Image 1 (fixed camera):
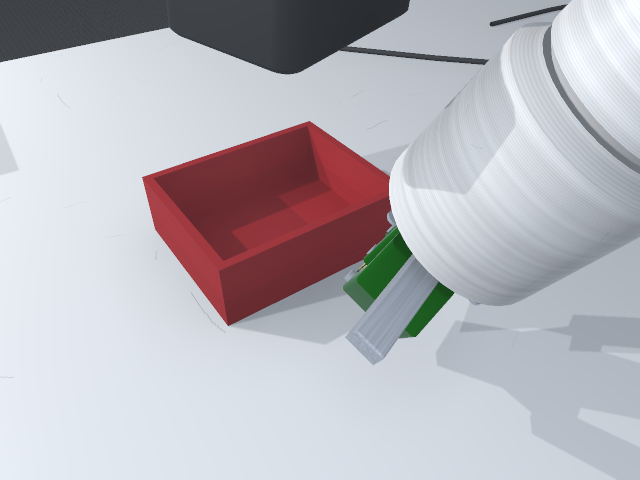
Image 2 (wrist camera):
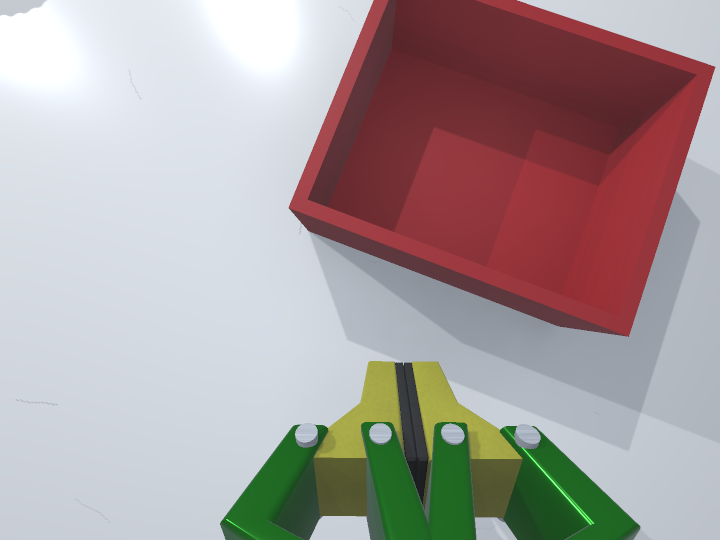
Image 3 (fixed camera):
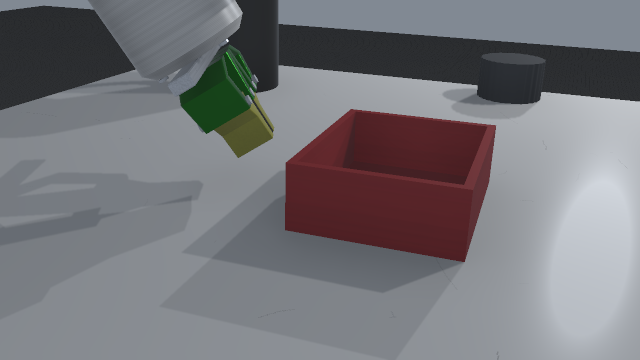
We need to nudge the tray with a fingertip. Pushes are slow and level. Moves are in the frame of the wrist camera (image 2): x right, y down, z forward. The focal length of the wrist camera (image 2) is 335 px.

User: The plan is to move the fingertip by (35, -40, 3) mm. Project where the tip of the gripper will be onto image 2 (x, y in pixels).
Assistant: (521, 248)

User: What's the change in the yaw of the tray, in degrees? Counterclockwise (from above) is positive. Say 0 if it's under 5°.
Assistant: 19
